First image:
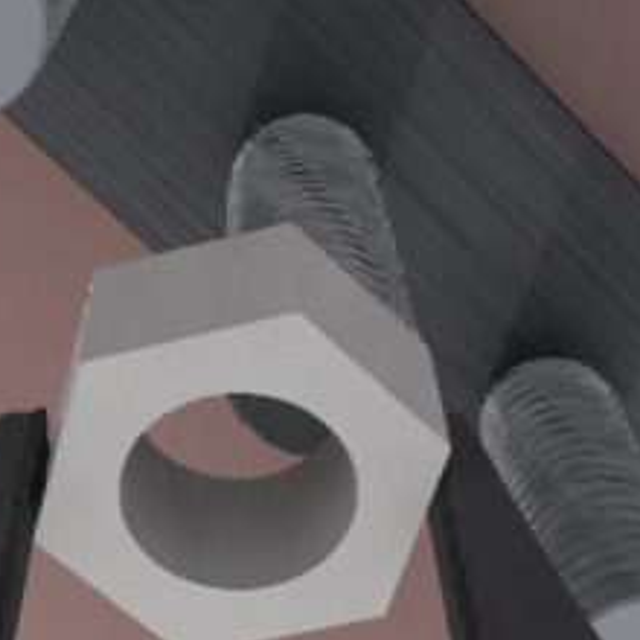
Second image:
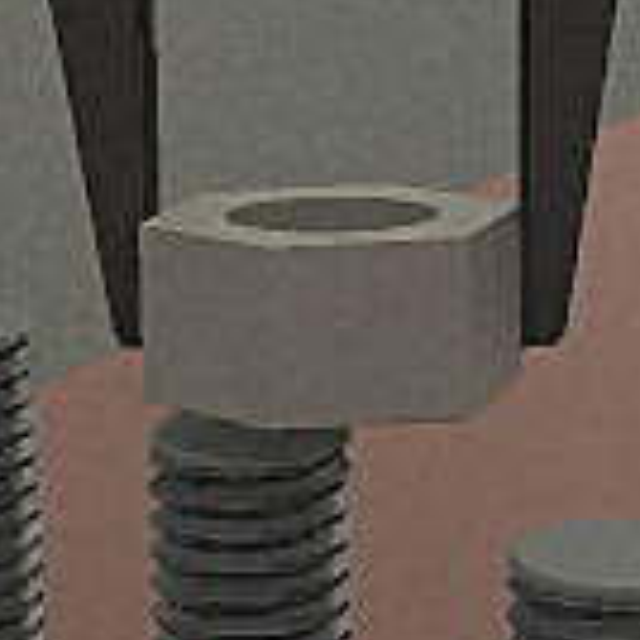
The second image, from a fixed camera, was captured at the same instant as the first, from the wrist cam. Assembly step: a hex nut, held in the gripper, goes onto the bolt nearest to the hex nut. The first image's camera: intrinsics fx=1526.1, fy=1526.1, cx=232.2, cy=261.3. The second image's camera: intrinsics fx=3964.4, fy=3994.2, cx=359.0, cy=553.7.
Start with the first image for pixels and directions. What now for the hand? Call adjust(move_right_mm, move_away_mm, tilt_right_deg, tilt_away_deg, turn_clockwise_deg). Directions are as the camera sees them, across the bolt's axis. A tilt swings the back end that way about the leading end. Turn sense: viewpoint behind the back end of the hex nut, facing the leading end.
adjust(8.4, 0.7, 0, -5, 0)
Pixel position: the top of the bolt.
(324, 375)
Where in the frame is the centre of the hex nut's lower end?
(237, 389)
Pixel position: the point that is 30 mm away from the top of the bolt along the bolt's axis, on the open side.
(341, 542)
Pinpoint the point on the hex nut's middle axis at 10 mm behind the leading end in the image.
(238, 448)
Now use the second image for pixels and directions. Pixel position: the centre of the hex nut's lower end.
(335, 391)
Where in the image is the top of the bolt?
(248, 426)
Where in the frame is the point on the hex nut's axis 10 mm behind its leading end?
(333, 287)
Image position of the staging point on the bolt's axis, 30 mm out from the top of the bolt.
(242, 119)
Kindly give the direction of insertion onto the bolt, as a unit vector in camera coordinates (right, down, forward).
[0.01, 0.94, 0.33]
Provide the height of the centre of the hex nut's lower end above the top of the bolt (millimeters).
4
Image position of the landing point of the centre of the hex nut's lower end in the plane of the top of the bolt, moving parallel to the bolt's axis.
(335, 428)
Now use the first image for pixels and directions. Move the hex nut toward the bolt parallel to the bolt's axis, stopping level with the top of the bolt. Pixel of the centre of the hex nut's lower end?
(238, 372)
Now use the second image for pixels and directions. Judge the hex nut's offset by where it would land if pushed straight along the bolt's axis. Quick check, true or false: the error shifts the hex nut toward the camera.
True
